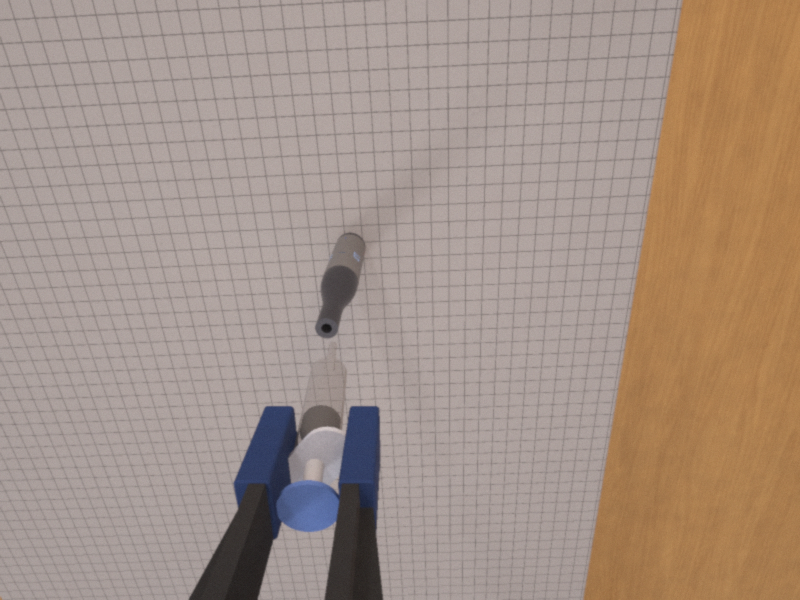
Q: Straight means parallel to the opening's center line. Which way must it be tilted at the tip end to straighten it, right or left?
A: right
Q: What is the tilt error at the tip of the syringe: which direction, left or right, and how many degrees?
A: Left, 3°
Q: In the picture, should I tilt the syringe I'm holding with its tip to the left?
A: No
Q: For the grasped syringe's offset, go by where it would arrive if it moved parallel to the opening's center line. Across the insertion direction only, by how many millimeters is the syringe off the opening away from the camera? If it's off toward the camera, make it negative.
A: -2.7 mm
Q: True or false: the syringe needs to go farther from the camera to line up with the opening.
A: True
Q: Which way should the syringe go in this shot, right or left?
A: It should go left.
